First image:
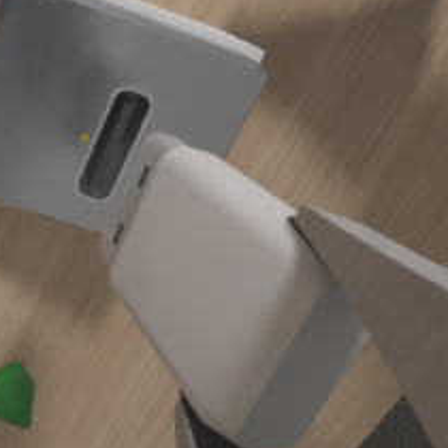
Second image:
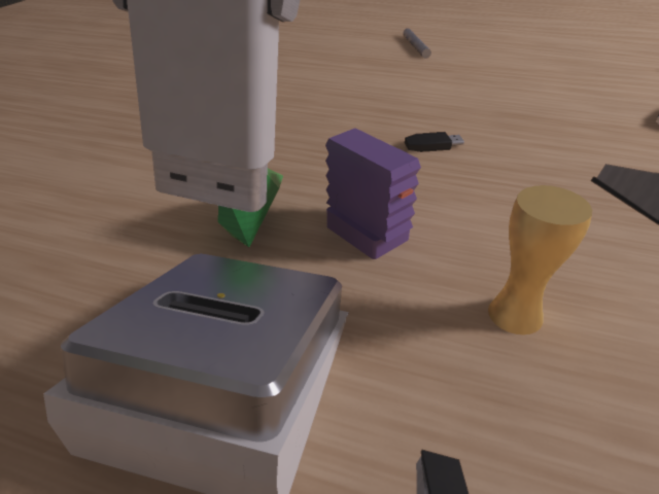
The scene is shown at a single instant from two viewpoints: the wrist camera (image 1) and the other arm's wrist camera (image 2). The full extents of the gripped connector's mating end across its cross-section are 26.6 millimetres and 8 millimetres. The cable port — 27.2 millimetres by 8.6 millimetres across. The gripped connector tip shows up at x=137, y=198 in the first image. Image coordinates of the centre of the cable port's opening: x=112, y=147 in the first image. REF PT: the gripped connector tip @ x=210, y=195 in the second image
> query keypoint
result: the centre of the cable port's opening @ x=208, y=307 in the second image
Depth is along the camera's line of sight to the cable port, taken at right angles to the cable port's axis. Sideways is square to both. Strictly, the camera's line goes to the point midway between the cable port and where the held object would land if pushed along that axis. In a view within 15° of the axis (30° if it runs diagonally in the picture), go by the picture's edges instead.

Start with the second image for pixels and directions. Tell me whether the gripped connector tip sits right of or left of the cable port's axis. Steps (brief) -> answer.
Leading end at x=210, y=195, cable port at x=208, y=307
Gap along the axis ≈ 29.4 mm
Pushed straight in, it lands at x=211, y=305
Its miss has a component of 3.0 px right
Scale that way ≈ 3.97 px/mm
Offset = 3.0 / 3.97 = 0.8 mm
=> Right
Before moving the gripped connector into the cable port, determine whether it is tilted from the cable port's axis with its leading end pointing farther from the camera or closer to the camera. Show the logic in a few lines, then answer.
If it were straight, the gripped connector would be seen about 76° from end-on
It's seen about 65° from end-on
Its rear end leans 76 - 65 = 11° closer to the camera, so its leading end points farther from the camera
=> Farther
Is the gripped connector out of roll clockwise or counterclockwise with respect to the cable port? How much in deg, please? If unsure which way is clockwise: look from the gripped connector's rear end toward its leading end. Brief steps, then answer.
Across its leading end, its midline runs from x=160, y=185 to x=262, y=207
Matched to the cable port, that would run from x=160, y=185 to x=262, y=207
So it's rolled about 0°
=> 0°
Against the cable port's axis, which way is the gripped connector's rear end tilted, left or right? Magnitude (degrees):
Left, 2°
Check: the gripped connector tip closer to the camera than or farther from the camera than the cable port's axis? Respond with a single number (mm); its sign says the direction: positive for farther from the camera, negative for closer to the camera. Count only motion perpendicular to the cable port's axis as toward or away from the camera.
0.7
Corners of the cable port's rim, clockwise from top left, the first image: x=119, y=86, x=154, y=98, x=106, y=202, x=74, y=192
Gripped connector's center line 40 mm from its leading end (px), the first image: x=260, y=324
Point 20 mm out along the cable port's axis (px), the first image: x=131, y=181
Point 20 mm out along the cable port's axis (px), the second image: x=207, y=233
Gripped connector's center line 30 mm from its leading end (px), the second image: x=205, y=62
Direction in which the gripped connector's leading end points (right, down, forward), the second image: [-0.10, 0.84, 0.53]
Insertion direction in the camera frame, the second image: [-0.08, 0.93, 0.36]
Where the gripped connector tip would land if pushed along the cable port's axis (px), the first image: x=109, y=144
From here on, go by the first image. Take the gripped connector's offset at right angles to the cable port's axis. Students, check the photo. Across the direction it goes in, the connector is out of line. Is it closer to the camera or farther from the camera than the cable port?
Closer
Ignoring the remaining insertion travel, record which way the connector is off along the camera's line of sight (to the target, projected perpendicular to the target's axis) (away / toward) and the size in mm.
Toward, 1.0 mm
